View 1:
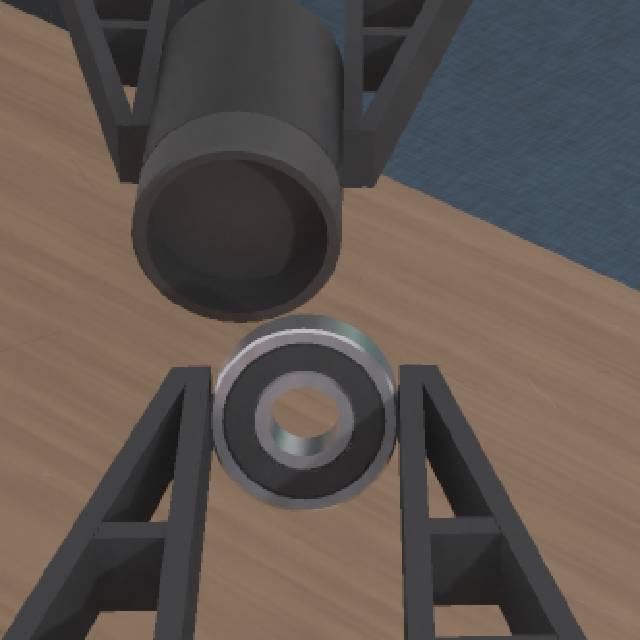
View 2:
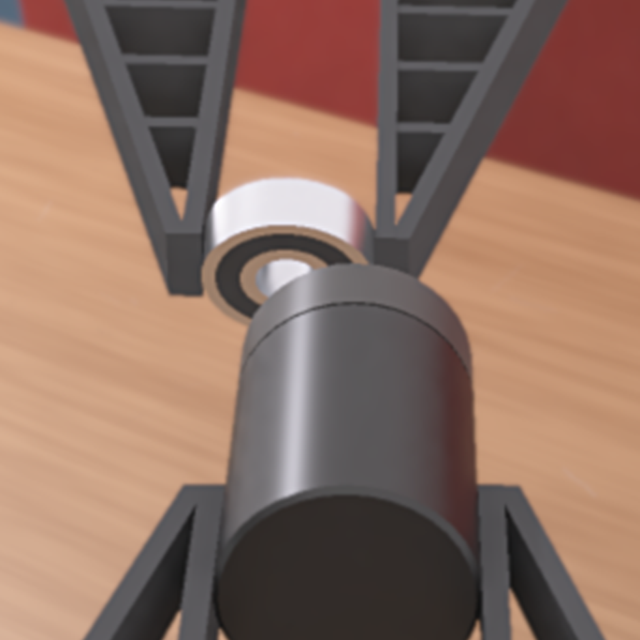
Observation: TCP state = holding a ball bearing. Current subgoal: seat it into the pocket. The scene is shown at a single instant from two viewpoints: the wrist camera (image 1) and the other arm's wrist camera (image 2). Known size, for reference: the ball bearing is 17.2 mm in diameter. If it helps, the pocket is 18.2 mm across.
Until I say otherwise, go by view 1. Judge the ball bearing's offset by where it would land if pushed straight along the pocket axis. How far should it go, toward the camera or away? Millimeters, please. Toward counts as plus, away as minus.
+3.5 mm
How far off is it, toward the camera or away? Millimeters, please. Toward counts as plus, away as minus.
-3.5 mm
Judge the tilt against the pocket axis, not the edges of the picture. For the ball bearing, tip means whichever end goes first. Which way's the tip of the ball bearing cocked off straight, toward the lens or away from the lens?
Away
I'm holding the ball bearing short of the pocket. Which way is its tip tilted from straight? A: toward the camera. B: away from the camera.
B
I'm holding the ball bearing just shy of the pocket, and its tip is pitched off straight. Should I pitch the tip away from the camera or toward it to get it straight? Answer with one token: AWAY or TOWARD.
TOWARD
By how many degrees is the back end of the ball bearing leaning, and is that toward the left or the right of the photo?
2°, toward the left.
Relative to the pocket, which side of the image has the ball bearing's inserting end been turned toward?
Right
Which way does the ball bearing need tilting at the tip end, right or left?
Left
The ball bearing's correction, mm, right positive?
-7.7 mm
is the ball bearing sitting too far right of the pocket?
yes
